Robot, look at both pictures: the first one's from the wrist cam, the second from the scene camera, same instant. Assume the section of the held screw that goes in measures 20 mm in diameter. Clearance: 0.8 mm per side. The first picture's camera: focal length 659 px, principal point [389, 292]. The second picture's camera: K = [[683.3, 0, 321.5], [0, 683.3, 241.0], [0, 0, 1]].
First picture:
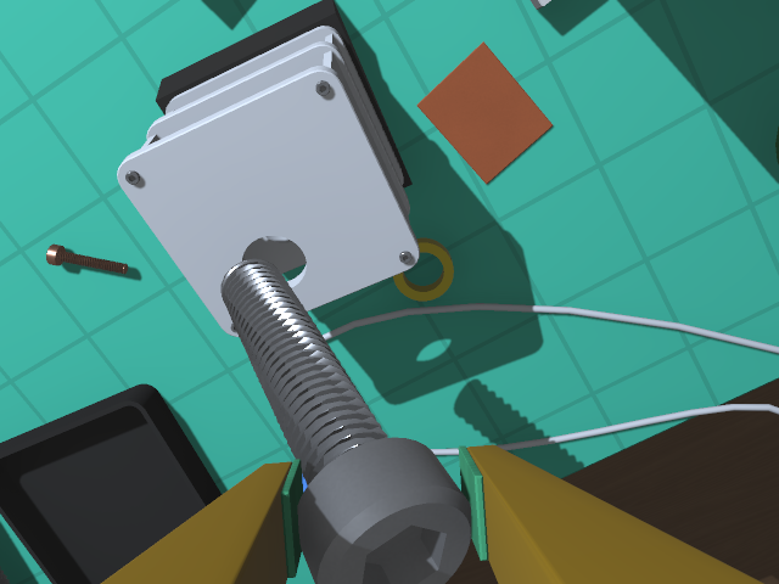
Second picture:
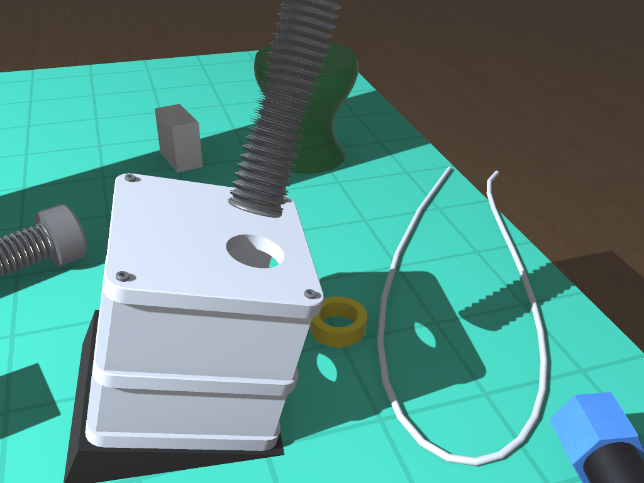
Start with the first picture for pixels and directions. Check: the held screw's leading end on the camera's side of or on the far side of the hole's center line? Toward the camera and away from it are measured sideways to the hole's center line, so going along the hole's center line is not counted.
camera's side
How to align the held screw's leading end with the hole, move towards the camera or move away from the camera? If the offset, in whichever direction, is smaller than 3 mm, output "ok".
ok
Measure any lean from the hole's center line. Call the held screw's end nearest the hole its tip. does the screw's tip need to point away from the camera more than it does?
no
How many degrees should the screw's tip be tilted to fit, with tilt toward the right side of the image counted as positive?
19°
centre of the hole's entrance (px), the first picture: [274, 264]
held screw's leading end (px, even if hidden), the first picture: [251, 286]
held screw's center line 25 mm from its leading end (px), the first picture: [273, 325]
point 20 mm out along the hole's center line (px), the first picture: [269, 295]
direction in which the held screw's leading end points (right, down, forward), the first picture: [-0.41, -0.45, 0.80]
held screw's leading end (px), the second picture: [254, 209]
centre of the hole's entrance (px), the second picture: [255, 250]
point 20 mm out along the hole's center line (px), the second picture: [267, 204]
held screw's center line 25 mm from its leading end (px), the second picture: [273, 139]
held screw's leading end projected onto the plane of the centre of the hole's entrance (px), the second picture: [243, 254]
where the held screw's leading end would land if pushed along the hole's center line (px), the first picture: [258, 257]
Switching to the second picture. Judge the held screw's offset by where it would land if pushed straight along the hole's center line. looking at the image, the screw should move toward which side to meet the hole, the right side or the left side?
the right side
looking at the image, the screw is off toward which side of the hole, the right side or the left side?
the left side
